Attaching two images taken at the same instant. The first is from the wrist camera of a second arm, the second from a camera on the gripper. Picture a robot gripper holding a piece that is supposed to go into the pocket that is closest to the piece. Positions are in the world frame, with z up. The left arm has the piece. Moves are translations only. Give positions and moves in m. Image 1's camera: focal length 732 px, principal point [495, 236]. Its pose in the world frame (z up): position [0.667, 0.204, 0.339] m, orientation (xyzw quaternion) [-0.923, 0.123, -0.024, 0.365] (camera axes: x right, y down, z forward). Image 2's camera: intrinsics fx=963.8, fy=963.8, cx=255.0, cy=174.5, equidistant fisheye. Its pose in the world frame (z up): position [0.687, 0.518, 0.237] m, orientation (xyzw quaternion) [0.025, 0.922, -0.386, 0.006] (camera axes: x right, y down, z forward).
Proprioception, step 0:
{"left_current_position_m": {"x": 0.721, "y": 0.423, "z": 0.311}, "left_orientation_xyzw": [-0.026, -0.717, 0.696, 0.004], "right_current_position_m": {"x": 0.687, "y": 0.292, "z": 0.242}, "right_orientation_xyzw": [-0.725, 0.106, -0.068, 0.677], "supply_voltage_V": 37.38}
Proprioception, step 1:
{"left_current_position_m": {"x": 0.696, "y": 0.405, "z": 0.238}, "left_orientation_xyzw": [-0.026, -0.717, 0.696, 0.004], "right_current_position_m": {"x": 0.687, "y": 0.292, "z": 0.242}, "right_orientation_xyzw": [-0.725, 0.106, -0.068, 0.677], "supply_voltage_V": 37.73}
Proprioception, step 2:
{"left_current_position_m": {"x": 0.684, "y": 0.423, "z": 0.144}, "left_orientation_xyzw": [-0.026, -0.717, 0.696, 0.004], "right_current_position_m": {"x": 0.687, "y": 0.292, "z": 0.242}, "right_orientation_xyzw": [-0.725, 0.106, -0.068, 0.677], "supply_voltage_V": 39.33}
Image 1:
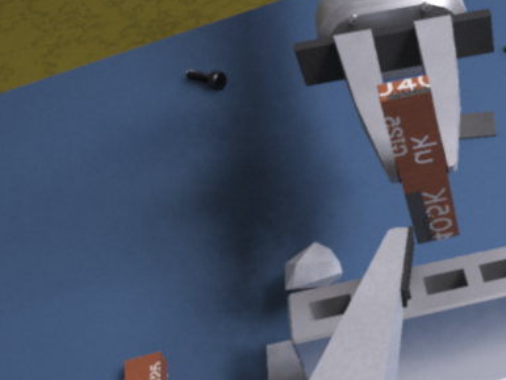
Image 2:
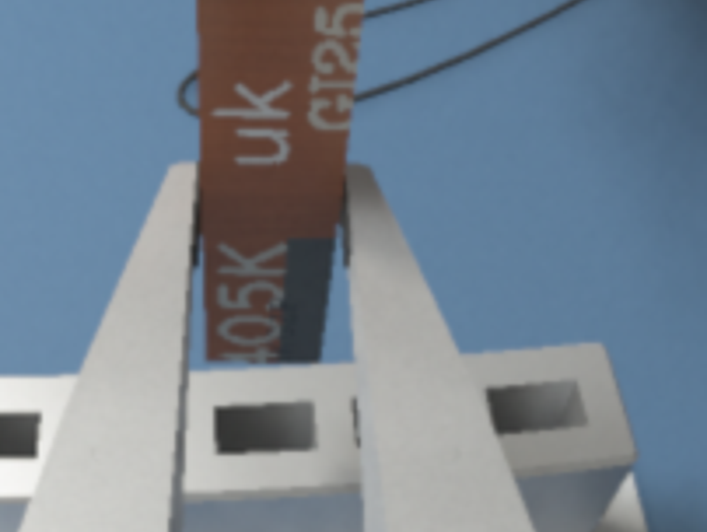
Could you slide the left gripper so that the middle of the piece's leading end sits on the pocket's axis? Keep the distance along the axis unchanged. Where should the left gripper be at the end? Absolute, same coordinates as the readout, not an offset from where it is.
{"x": 0.684, "y": 0.421, "z": 0.144}
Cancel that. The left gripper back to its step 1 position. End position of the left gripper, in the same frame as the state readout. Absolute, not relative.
{"x": 0.696, "y": 0.405, "z": 0.238}
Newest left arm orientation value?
[-0.026, -0.717, 0.696, 0.004]
